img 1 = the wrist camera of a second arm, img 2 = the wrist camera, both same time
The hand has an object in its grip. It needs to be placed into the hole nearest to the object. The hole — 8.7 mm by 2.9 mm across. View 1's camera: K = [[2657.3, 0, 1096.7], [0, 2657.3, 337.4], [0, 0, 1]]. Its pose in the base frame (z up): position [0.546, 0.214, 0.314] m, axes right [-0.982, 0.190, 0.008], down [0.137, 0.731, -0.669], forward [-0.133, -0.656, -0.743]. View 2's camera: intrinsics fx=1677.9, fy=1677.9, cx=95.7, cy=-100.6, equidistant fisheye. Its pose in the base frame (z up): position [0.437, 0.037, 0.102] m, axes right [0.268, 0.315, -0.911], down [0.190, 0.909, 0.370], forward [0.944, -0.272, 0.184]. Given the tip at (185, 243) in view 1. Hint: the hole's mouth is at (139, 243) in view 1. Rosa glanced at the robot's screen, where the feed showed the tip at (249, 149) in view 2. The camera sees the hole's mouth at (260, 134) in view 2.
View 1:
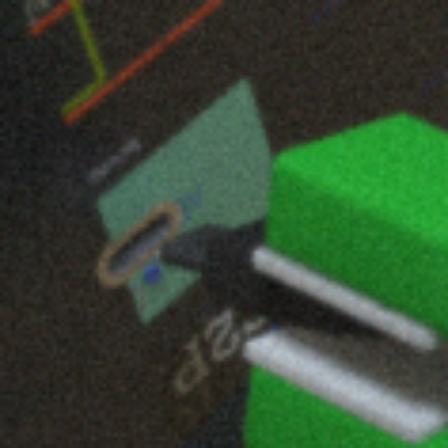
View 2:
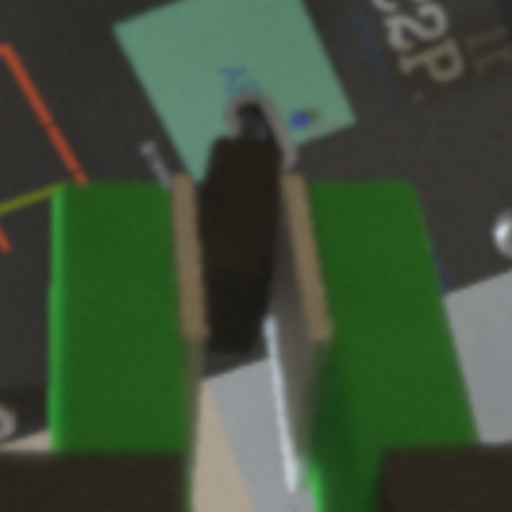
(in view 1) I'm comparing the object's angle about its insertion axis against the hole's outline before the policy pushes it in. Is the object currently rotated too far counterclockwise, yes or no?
No.
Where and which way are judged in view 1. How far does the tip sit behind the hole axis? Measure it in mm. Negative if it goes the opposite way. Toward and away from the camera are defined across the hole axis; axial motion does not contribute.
0.3
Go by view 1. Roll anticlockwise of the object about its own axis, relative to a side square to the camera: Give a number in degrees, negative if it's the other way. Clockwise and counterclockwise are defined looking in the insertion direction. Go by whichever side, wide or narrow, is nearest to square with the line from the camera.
25.9
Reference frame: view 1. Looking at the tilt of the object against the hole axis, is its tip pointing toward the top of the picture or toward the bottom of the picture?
Down
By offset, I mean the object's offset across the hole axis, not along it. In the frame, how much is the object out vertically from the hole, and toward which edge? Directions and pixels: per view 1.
2.0 mm, toward the top edge
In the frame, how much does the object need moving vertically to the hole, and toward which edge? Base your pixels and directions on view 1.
2.0 mm, toward the bottom edge
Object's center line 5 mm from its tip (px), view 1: (227, 253)
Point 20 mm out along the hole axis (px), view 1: (294, 321)
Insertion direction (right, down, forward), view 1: [-0.86, -0.38, 0.34]
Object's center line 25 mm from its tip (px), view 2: (227, 297)
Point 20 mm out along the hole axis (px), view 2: (279, 261)
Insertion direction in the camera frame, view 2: [-0.01, -0.46, 0.89]
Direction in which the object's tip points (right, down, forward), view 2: [0.15, -0.38, 0.91]
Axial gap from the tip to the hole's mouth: 4.4 mm
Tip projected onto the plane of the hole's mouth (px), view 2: (246, 122)
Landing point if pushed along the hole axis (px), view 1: (151, 226)
